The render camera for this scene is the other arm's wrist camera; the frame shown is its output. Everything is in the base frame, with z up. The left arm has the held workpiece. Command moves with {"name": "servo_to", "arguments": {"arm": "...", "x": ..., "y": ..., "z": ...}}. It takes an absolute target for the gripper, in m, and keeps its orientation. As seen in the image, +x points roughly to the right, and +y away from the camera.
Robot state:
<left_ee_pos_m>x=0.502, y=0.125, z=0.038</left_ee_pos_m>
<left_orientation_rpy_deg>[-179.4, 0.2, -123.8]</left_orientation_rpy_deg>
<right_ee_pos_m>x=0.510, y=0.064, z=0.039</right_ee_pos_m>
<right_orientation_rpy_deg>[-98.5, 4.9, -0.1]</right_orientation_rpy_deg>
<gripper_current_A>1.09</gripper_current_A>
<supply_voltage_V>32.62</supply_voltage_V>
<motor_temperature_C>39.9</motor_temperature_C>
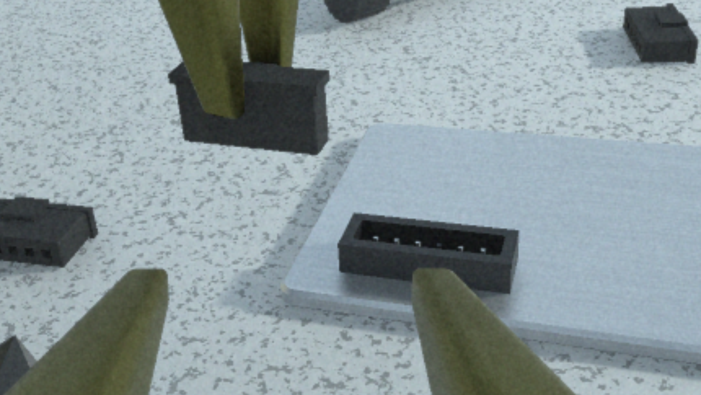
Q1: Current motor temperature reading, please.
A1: 39.9 C

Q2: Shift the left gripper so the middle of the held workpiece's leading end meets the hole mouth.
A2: {"name": "servo_to", "arguments": {"arm": "left", "x": 0.534, "y": 0.115, "z": 0.019}}

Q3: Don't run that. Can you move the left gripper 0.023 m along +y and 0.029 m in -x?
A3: {"name": "servo_to", "arguments": {"arm": "left", "x": 0.473, "y": 0.148, "z": 0.038}}
